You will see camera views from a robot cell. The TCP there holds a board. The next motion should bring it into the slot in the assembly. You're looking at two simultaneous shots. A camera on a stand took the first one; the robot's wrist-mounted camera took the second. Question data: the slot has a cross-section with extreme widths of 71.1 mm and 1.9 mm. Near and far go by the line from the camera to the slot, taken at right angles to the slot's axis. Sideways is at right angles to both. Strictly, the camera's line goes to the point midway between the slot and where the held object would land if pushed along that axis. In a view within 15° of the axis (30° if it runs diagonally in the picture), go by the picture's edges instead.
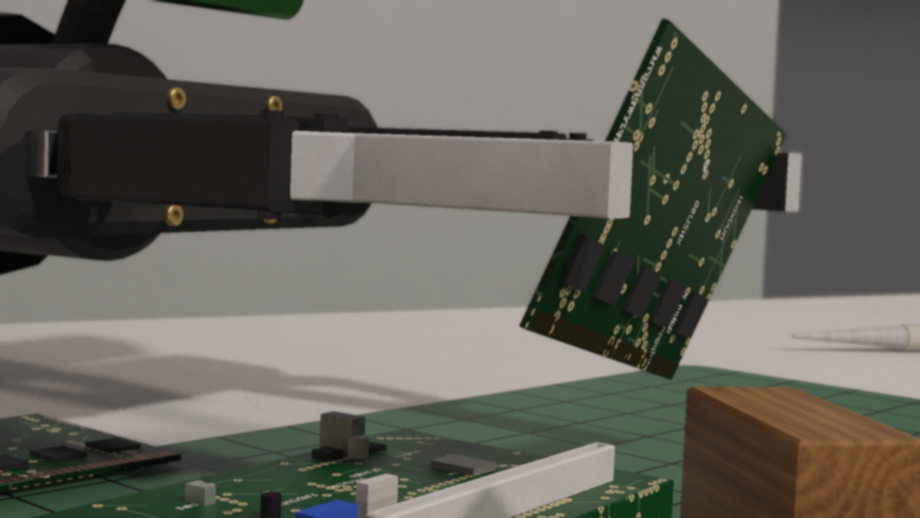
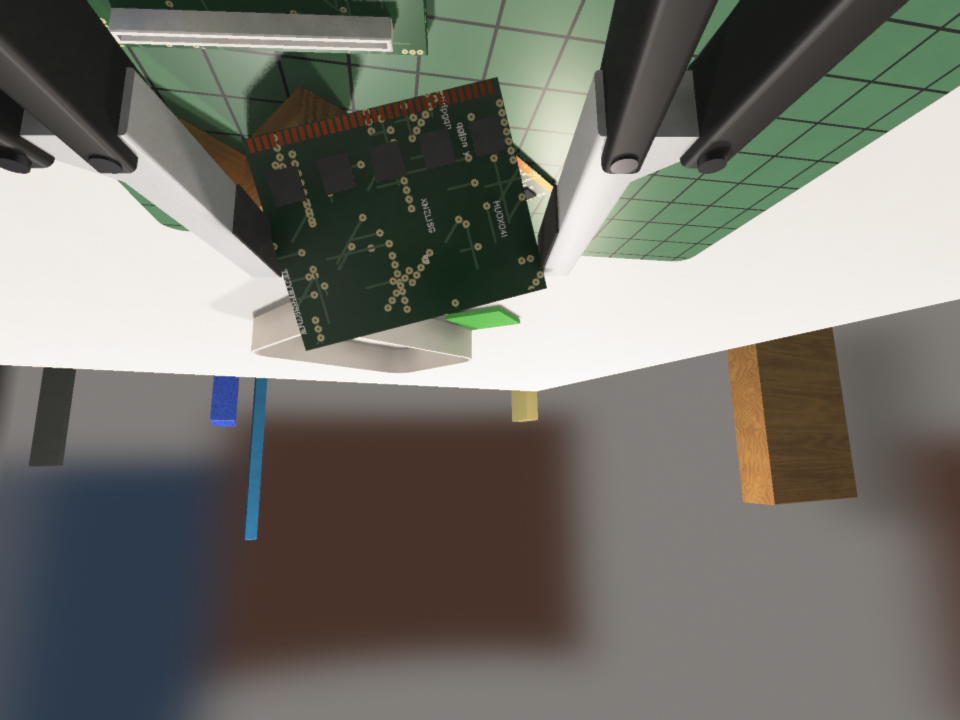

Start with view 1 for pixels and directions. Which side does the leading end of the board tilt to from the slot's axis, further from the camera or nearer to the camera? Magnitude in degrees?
Nearer, 4°
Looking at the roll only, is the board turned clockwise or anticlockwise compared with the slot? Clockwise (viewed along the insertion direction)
Anticlockwise
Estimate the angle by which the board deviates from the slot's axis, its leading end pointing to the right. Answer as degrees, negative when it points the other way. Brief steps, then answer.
Leading end at [603, 356]
50 mm back along its center line: [712, 122]
If it were straight, that would be at [615, 98]
The difference has a component of 99.5 px to the right
At about 5.23 px/mm, that's 99.5 / 5.23 = 19.0 mm
Its back end leans asin(19.0 / 50) = 22° that way, so its leading end points to the left
Final answer: -22
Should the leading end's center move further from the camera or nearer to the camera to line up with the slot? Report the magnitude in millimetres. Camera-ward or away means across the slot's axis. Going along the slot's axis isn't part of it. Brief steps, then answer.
View 1: leading end at [603, 356], slot at [505, 474]
View 2: leading end at [370, 108], slot at [254, 41]
Let g be the gap along the axis, d the offset away from view 1's camera, and s the offset to the right in view 1
s ≈ 17.2 mm
In view 1 it looks 23.6 mm out along the axis: 0.97 g + 0.23 d - 0.01 s = 23.6
In view 2 it looks 6.5 mm out along the axis: 0.76 g - 0.53 d + 0.37 s = 6.5
Solving: g = 18.3 mm, d = 26.0 mm
Final answer: Nearer, 26.0 mm
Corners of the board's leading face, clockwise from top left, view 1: [521, 327], [663, 376], [669, 379], [529, 331]
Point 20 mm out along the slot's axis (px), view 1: [510, 363]
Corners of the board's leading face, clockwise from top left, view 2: [246, 138], [492, 77], [492, 80], [248, 140]
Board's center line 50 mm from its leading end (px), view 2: [419, 289]
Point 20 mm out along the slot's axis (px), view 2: [249, 107]
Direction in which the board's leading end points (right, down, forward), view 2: [-0.25, -0.96, -0.13]
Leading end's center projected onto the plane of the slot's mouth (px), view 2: [372, 50]
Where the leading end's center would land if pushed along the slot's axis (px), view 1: [599, 449]
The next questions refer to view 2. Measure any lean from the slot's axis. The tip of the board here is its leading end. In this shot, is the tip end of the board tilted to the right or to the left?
It's tilted to the left.
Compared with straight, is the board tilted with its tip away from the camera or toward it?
It's tilted with its tip toward the camera.
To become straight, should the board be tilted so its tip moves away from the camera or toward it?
It should be tilted so its tip moves away from the camera.
